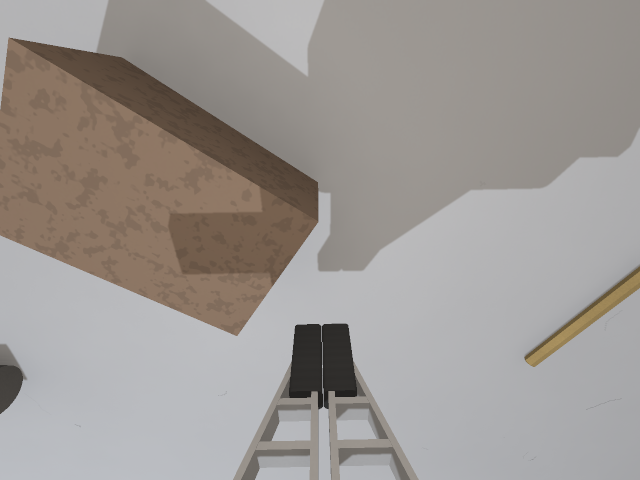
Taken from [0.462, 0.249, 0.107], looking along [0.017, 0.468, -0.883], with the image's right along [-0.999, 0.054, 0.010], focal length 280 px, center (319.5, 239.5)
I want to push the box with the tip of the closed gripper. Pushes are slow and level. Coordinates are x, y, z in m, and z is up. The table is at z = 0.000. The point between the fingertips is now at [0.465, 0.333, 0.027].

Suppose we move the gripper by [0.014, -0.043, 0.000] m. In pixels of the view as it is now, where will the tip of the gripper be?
[273, 237]

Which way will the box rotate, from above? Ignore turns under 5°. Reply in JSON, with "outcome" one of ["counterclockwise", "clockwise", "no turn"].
{"outcome": "counterclockwise"}

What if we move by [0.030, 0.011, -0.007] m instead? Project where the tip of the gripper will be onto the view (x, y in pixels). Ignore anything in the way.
[253, 343]

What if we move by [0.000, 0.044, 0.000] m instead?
[326, 401]

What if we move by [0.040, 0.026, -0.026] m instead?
[246, 335]

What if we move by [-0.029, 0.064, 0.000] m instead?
[386, 423]

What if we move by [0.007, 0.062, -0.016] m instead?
[314, 393]

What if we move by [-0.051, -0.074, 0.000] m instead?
[498, 124]
